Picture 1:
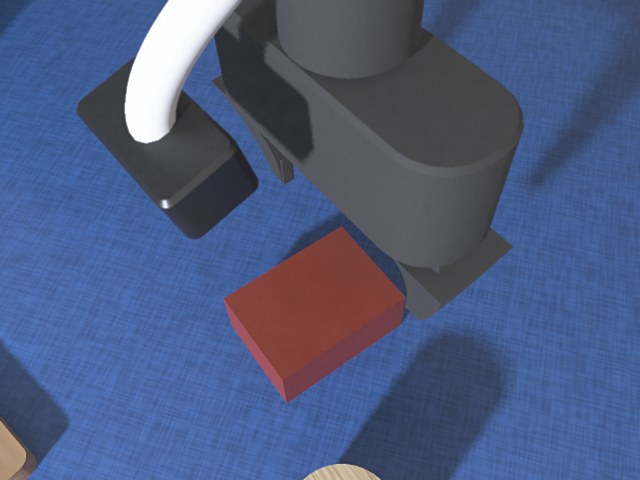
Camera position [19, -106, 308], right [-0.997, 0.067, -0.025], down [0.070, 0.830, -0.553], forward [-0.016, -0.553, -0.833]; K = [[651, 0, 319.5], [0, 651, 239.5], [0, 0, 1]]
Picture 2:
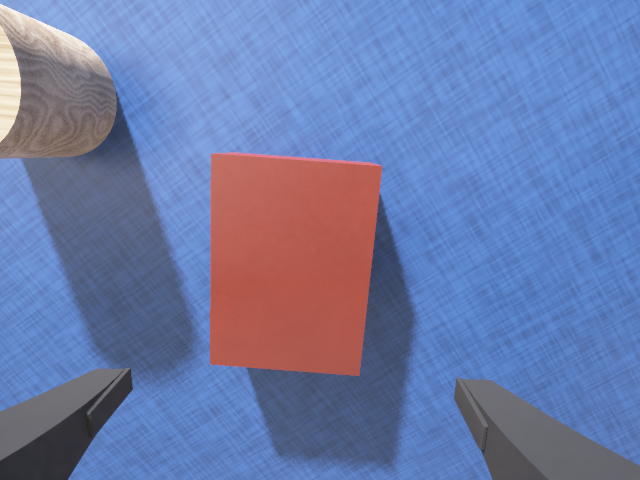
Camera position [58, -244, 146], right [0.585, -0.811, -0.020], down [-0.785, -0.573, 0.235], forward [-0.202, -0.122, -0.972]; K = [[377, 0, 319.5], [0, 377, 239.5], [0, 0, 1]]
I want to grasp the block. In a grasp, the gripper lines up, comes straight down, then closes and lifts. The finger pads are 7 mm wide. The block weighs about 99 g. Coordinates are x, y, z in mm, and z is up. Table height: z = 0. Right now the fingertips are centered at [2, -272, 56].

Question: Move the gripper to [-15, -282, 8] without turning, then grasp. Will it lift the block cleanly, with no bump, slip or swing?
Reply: No

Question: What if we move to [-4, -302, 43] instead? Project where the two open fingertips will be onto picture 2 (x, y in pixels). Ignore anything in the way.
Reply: [224, 416] and [499, 424]

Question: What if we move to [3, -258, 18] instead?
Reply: [150, 294] and [390, 300]
